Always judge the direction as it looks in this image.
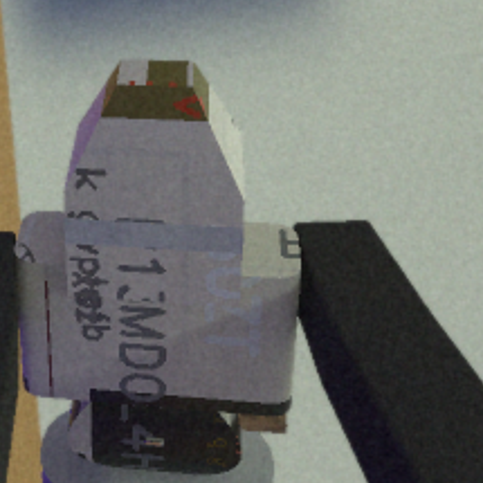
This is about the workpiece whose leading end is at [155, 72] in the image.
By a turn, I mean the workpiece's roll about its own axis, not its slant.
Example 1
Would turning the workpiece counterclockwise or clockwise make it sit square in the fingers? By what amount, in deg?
Counterclockwise, 9°
